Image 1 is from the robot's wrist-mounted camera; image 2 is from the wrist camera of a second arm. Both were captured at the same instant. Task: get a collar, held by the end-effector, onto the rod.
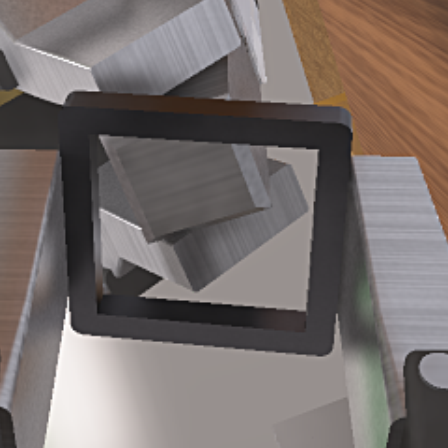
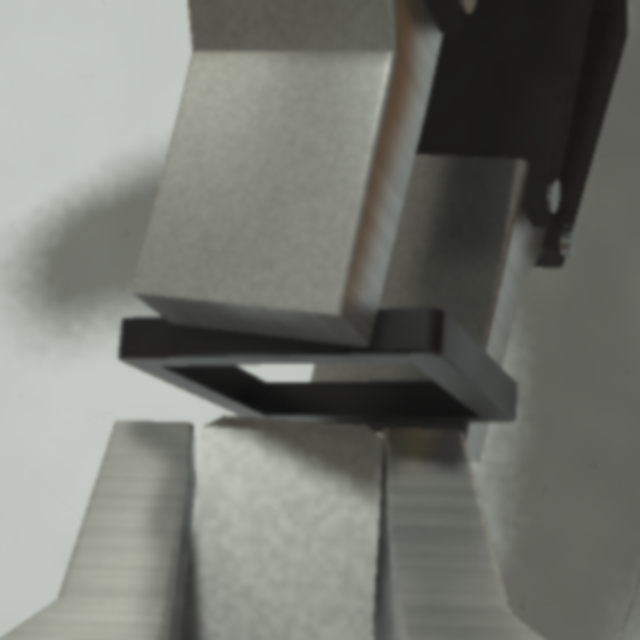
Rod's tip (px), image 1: (186, 178)
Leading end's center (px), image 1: (204, 217)
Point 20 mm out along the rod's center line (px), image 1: (182, 257)
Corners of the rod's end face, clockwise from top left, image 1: (115, 148), (219, 115), (255, 207), (154, 237)
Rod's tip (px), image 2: (296, 438)
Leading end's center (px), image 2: (327, 392)
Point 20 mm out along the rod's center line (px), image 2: (308, 281)
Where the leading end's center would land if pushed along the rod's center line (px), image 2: (324, 444)
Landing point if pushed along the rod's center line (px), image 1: (205, 193)

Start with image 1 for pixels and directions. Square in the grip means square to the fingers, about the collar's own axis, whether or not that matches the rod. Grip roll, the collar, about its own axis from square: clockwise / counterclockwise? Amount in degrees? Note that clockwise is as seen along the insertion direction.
0°

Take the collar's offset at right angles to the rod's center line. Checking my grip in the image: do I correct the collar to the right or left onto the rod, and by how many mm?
Left, 3 mm

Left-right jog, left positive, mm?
3 mm

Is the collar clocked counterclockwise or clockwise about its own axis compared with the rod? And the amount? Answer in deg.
Clockwise, 21°

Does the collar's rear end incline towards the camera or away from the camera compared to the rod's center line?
Away

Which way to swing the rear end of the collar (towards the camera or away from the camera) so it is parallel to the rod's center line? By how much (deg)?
Towards, 2°

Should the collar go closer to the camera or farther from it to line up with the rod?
Closer

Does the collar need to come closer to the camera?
Yes.

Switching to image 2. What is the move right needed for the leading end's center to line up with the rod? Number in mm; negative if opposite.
-3

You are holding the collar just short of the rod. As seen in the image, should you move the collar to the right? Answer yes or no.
No
